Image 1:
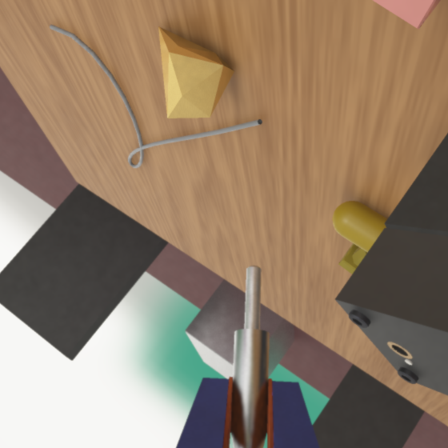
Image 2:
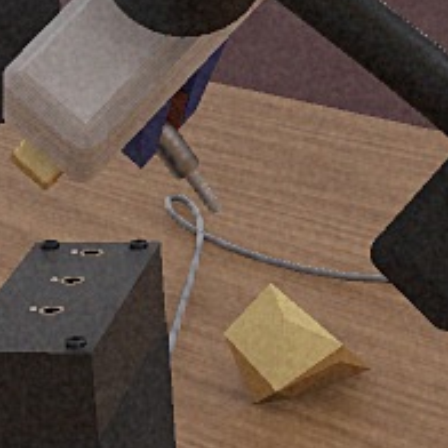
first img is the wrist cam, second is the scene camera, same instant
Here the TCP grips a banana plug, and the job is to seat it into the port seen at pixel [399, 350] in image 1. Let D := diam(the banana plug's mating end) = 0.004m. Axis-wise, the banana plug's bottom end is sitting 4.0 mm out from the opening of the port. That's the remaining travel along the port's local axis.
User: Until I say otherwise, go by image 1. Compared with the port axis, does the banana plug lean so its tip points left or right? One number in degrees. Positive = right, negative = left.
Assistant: -34
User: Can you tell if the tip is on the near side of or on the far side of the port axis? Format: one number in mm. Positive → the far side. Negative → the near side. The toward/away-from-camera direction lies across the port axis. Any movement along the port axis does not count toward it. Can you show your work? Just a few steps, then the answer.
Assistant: Image 1: tip at (254, 267), port at (399, 350)
Image 2: tip at (216, 210), port at (91, 252)
Let g be the gap along the axis, d the offset away from image 1's camera, and s the offset to the right in image 1
s ≈ -42.8 mm
In image 1 it looks 2.2 mm out along the axis: 0.96 g + 0.29 d + 0.04 s = 2.2
In image 2 it looks 37.9 mm across the axis (right is positive): -0.46 d - 0.89 s = 37.9
Solving: g = 3.9 mm, d = 0.4 mm
Answer: +0.4
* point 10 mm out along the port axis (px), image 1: (379, 382)
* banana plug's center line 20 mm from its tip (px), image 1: (251, 340)
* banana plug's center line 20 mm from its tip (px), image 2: (182, 163)
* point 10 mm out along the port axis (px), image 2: (89, 219)
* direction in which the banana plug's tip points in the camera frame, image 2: [0.53, 0.64, 0.56]
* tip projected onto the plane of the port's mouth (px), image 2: (217, 223)
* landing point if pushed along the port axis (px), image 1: (262, 255)
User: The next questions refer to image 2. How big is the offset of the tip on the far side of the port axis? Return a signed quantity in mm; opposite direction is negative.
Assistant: +21.1
